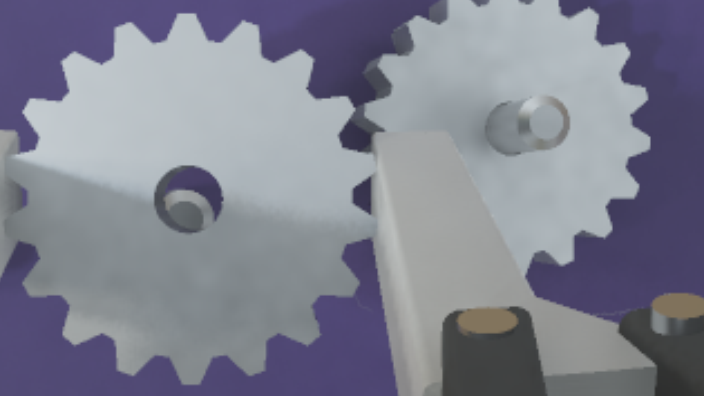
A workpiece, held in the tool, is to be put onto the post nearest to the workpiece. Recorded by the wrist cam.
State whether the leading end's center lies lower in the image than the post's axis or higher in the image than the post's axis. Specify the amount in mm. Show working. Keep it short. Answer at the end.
Leading end at (196, 198), post at (184, 219)
Gap along the axis ≈ 2.3 mm
Pushed straight on, it lands at (195, 198)
Its miss has a component of 20.9 px up in the image
Scale that way ≈ 8.15 px/mm
Offset = 20.9 / 8.15 = 2.6 mm
Answer: Higher, 2.6 mm
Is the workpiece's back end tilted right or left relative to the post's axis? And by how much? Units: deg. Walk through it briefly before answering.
Leading end at (196, 198)
10 mm back along its center line: (190, 199)
If it were straight, that would be at (199, 199)
The difference has a component of 9.4 px left
At about 9.0 px/mm, that's 9.4 / 9.0 = 1.0 mm
Its back end leans asin(1.0 / 10) = 6° that way, so its leading end points right
Answer: Left, 6°
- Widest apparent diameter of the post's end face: 37 px
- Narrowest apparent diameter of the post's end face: 36 px
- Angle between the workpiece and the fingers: 21°
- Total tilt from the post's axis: 6°
